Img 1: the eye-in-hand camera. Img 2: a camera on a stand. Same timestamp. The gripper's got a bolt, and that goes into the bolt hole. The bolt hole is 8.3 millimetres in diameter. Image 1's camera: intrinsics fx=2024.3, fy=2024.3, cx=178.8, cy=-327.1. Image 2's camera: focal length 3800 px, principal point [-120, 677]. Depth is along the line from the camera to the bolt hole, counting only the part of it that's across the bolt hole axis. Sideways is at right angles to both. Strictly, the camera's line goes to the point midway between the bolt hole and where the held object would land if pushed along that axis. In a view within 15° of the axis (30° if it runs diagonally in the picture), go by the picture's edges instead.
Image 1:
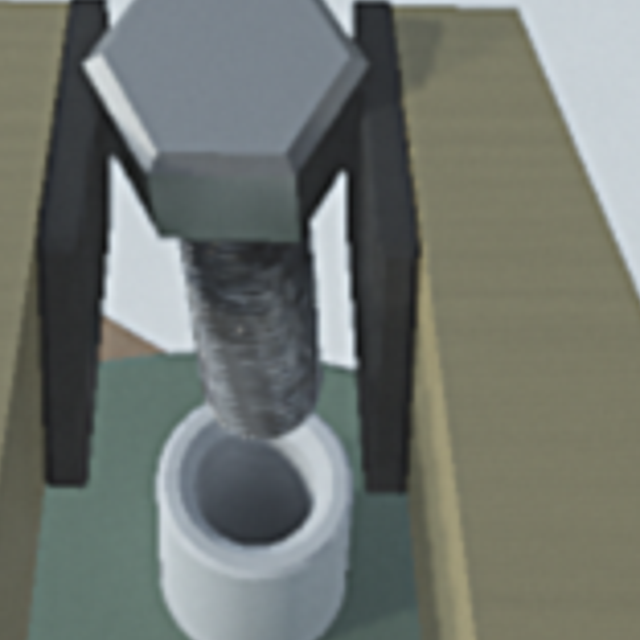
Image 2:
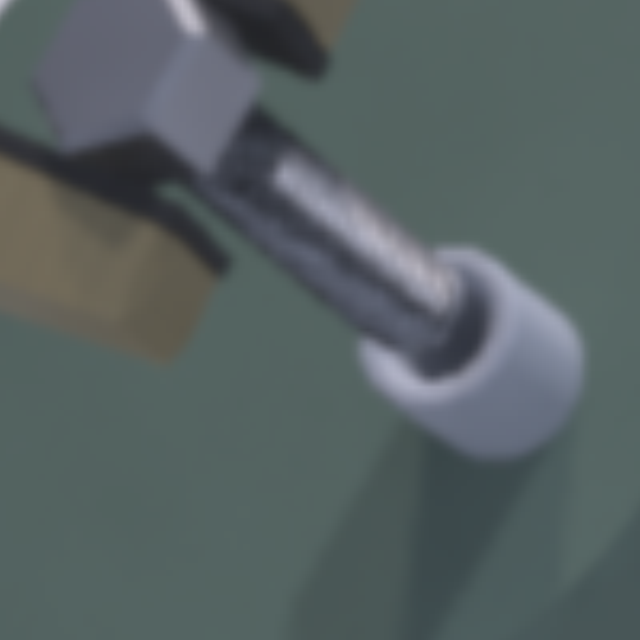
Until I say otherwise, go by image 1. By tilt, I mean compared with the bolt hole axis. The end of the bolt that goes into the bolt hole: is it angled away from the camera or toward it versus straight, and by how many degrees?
Away from the camera, 7°
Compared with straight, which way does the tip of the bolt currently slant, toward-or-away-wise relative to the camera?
Away from the camera
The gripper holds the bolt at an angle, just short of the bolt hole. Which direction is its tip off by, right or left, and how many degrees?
Right, 3 degrees
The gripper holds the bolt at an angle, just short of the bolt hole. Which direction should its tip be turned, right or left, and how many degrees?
Left, 3 degrees
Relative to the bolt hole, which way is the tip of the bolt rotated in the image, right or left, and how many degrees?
Right, 3 degrees
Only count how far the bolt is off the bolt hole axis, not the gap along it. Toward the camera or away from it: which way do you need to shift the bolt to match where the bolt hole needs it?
Toward
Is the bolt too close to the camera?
No.
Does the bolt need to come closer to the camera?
Yes.
